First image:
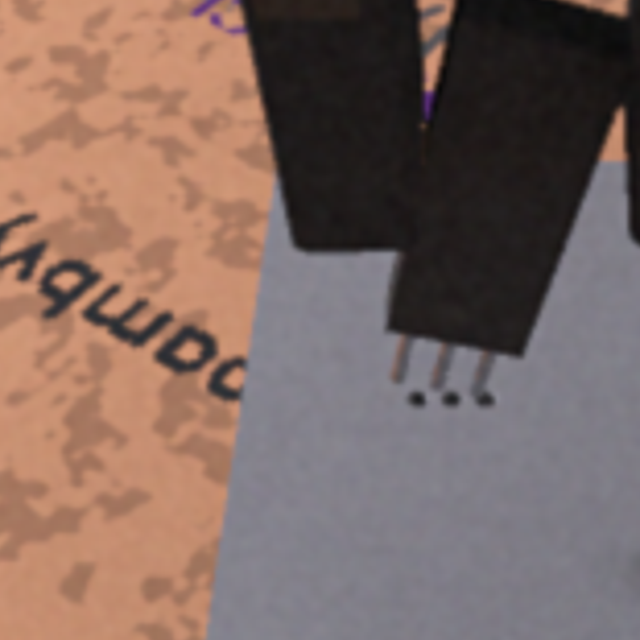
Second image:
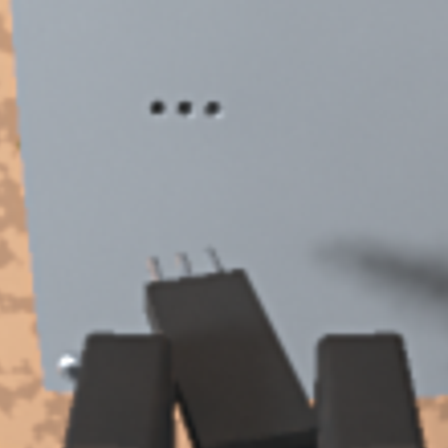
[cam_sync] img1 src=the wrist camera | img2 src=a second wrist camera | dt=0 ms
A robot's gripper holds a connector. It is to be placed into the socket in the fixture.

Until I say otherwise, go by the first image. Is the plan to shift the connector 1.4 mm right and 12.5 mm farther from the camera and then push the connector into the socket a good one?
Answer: No. Swing the connector's rear end 16 deg left and 3 deg farther from the camera, pivoting on its tip. Then make that move, and slide it straight in.
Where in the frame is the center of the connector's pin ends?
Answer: (436, 384)
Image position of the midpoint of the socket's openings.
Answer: (452, 398)
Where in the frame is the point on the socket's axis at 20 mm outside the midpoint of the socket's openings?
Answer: (439, 234)
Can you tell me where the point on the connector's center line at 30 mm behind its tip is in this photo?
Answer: (532, 72)
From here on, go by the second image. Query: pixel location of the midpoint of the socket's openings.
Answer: (186, 109)
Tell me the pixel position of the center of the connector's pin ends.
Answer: (180, 256)
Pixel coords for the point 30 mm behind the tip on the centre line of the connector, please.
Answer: (250, 425)
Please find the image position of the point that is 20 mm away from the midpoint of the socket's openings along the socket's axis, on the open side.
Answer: (176, 185)
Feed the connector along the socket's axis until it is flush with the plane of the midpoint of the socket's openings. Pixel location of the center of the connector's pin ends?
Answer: (186, 195)
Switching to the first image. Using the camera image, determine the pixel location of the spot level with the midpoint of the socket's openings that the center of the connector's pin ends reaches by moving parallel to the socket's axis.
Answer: (447, 496)
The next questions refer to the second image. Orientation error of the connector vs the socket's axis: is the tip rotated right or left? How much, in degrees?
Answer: left, 16 deg
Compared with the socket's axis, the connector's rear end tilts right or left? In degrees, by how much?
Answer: right, 16 deg
